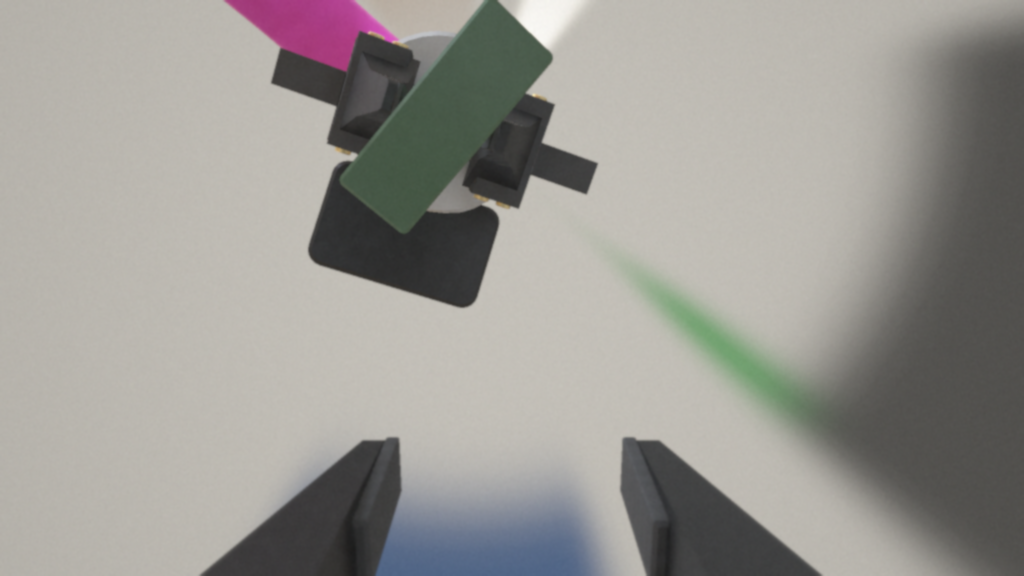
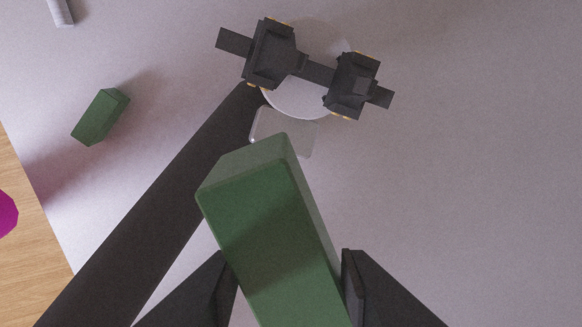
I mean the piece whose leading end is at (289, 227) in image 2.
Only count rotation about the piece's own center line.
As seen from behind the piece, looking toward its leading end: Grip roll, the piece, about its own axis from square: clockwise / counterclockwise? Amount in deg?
Counterclockwise, 22 degrees
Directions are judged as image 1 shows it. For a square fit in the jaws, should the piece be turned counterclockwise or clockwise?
Counterclockwise
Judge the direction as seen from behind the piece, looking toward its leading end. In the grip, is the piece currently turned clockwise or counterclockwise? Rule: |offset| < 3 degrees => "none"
Counterclockwise
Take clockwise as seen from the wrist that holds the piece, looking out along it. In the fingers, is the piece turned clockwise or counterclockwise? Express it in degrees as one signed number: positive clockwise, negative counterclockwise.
-22
